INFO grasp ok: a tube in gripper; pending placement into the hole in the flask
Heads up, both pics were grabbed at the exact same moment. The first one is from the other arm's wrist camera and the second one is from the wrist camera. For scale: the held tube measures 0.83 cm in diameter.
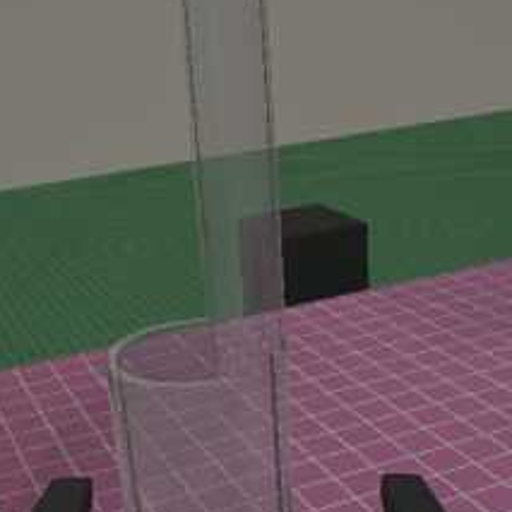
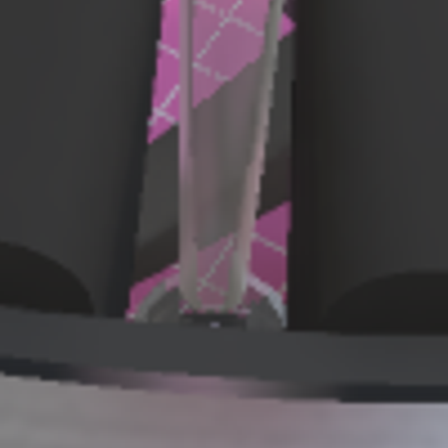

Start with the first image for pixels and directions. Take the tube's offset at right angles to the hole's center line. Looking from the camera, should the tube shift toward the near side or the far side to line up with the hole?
Far side
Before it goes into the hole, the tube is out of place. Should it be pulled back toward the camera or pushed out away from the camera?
Pushed out
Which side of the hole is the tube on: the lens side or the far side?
the lens side
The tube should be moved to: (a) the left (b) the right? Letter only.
a
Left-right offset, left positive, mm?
-5.9 mm
